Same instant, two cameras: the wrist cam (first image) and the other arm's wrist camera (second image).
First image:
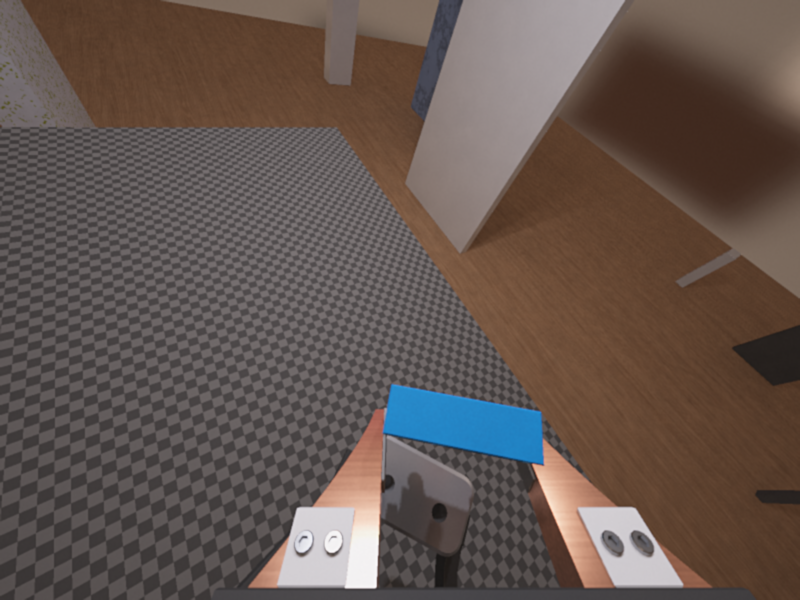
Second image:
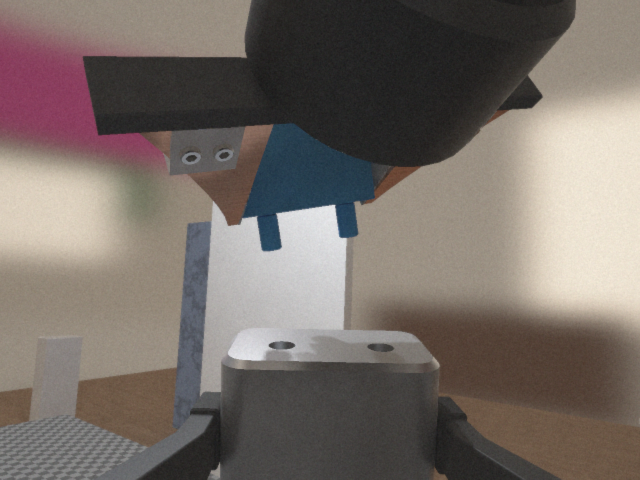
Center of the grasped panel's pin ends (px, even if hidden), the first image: (441, 428)
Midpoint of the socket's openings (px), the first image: (413, 498)
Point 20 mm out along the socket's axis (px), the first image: (422, 508)
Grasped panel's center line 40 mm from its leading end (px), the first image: (458, 423)
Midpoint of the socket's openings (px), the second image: (331, 346)
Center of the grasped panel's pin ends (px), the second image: (311, 243)
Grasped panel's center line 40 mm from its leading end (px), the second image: (295, 133)
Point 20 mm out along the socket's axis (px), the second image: (333, 280)
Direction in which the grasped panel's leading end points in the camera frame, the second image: [0.14, 0.98, 0.11]
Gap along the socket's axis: 28.4 mm
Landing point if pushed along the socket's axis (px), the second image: (309, 318)
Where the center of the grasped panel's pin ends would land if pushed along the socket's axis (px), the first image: (425, 427)
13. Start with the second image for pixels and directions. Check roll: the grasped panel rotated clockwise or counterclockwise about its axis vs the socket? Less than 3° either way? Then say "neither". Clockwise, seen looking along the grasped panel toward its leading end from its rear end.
Counterclockwise
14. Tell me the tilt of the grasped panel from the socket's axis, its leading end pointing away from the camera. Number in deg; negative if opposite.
2.1
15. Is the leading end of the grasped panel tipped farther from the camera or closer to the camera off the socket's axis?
Farther
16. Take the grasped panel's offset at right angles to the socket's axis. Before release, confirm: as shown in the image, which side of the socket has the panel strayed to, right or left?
Left
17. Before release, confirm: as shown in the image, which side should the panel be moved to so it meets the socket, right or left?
Right
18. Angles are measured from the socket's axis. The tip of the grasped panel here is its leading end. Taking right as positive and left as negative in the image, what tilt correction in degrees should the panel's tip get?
-9.5°
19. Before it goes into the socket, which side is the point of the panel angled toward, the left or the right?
It's angled toward the right.
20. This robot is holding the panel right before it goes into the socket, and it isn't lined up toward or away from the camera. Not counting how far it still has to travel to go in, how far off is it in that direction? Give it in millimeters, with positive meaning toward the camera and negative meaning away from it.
-32.1 mm
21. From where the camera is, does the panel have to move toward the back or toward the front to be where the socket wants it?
front
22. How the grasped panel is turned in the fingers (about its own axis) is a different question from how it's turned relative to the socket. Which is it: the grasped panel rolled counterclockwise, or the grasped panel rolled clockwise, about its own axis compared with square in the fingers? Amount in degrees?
Clockwise, 10.1°
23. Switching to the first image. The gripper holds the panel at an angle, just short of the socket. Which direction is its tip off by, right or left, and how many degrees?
Right, 9.4 degrees
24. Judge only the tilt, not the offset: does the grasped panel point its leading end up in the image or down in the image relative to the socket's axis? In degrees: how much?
Down, 2.5°
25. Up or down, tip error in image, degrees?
Down 2.5°
